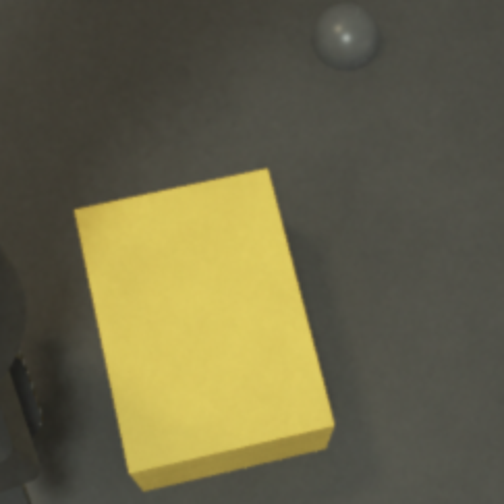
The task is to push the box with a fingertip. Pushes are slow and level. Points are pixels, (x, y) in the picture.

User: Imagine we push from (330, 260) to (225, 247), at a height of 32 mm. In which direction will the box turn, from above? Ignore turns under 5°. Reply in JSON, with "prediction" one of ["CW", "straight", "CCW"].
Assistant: {"prediction": "CCW"}
